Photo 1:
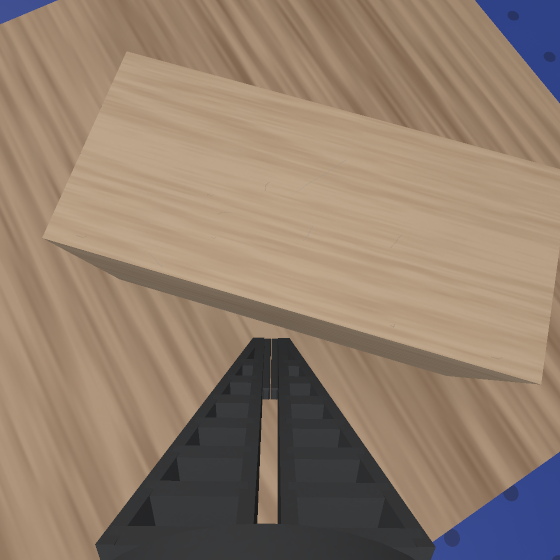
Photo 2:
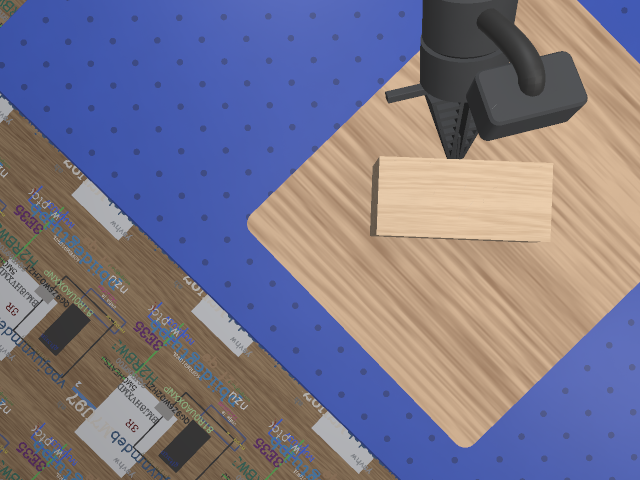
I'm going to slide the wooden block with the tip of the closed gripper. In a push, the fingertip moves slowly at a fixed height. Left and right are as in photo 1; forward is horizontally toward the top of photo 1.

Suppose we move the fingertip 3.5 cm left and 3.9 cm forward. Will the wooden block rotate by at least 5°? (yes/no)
yes

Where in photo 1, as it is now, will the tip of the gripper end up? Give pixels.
(181, 240)

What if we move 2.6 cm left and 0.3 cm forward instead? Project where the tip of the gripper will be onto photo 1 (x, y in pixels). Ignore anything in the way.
(199, 334)

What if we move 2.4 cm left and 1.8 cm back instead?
(202, 394)

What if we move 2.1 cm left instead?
(212, 342)
